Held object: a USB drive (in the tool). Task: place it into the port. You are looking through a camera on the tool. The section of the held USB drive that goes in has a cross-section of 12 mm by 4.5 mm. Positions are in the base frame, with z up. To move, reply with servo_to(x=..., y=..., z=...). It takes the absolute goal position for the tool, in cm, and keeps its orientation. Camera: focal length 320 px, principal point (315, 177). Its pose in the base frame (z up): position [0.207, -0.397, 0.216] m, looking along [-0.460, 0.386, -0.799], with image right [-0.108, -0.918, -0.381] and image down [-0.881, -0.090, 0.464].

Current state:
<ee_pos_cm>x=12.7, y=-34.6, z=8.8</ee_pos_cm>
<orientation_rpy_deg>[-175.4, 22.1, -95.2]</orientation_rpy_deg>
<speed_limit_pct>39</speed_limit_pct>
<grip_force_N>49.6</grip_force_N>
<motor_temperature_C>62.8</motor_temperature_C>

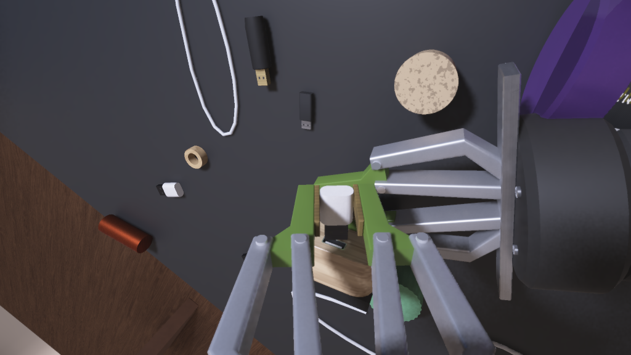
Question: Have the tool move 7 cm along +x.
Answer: servo_to(x=19.7, y=-34.6, z=8.8)
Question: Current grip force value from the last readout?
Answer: 49.6 N
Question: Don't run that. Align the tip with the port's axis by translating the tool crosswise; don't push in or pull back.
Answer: servo_to(x=12.7, y=-34.5, z=8.4)
